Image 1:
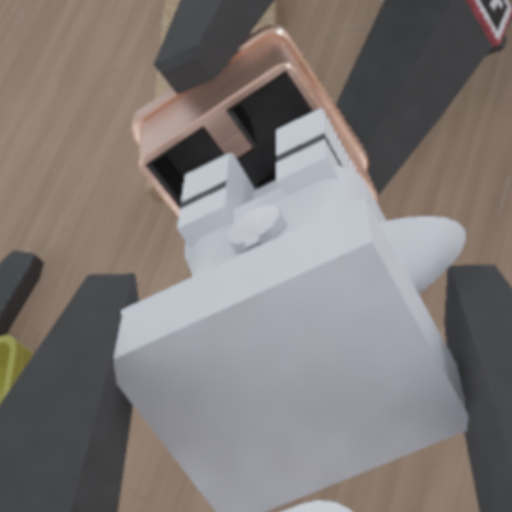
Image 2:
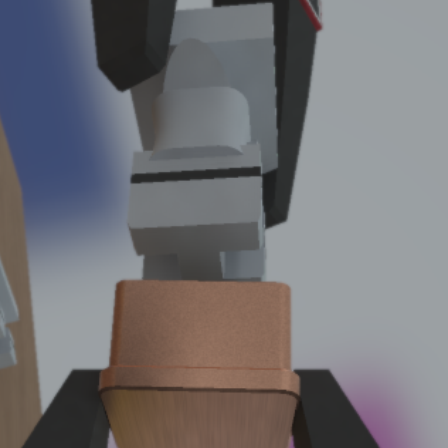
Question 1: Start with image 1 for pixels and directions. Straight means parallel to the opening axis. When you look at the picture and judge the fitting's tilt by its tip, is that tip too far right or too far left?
The tip is too far right.
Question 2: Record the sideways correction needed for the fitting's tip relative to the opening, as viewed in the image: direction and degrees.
Left, 6.9°
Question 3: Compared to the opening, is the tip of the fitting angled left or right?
Right.
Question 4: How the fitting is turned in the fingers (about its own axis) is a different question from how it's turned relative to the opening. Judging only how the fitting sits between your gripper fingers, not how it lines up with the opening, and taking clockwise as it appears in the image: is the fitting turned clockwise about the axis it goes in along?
No
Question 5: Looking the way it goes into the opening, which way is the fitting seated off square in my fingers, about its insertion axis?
Counterclockwise
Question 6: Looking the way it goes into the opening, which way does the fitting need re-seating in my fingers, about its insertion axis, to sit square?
Clockwise
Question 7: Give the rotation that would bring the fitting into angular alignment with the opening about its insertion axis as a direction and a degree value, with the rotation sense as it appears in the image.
anticlockwise 4.9 deg
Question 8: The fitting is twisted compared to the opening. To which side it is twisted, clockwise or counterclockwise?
Clockwise
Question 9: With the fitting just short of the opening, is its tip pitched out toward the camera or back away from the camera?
Out toward the camera
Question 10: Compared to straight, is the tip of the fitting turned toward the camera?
Yes
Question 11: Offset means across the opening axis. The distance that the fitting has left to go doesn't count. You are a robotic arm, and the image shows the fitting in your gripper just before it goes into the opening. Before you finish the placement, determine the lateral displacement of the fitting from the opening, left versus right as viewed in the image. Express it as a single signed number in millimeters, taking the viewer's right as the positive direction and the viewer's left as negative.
+4.0 mm
